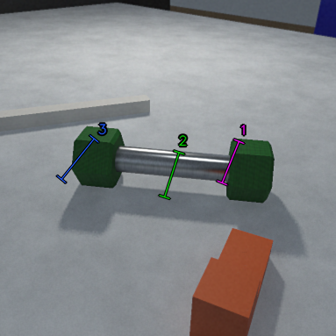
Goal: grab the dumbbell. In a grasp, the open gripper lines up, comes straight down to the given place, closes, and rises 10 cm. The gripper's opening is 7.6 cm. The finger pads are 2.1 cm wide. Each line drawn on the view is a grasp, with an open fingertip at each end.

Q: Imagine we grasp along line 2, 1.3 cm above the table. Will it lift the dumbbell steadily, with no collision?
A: Yes
